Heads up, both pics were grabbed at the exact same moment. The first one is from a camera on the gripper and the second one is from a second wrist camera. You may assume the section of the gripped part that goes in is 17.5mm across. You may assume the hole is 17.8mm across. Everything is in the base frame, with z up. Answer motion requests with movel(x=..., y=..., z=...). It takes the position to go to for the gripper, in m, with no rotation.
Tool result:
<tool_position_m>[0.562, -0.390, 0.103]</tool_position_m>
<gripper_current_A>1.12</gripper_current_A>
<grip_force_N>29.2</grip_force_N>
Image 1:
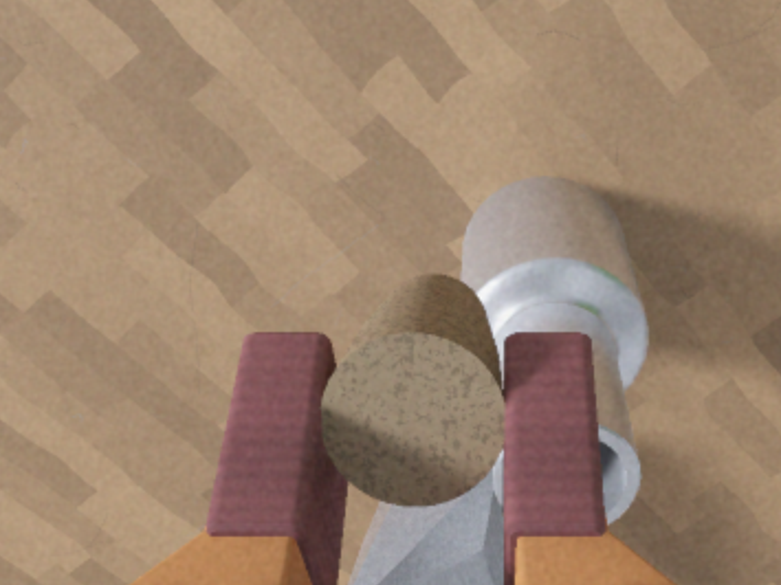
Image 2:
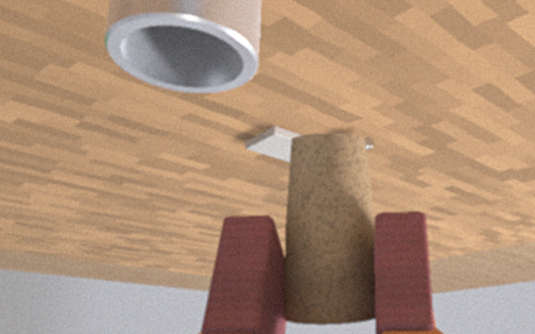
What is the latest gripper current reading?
1.12 A
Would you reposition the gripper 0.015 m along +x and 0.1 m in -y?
movel(x=0.577, y=-0.490, z=0.103)
